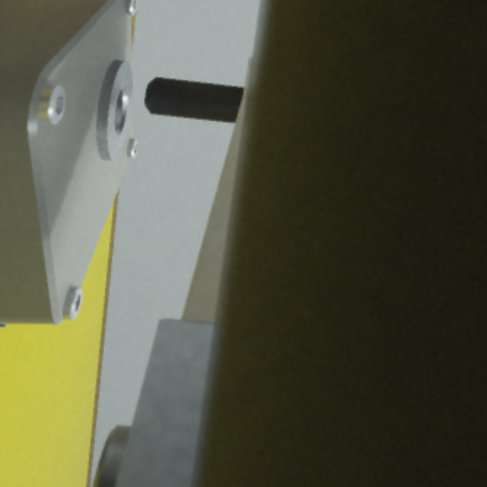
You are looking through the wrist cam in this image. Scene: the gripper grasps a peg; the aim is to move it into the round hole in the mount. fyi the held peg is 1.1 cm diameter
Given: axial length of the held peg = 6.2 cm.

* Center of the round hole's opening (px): [121, 110]
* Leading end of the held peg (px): [147, 94]
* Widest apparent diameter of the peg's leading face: 25 px
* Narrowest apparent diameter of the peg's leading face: 5 px
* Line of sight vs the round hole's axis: 78°
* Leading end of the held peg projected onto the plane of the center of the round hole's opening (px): [130, 93]
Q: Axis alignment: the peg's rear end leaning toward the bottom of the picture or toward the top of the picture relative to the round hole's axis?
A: Down
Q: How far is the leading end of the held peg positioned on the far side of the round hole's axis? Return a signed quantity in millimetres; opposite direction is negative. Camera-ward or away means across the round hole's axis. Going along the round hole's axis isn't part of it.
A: 8.3
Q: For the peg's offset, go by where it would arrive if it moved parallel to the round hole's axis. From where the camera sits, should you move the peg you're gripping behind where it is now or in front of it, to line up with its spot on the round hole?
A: In front
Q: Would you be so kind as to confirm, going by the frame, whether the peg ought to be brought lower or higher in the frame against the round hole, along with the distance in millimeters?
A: Lower, 4.9 mm
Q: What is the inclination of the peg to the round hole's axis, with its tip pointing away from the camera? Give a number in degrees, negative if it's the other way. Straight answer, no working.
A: 2
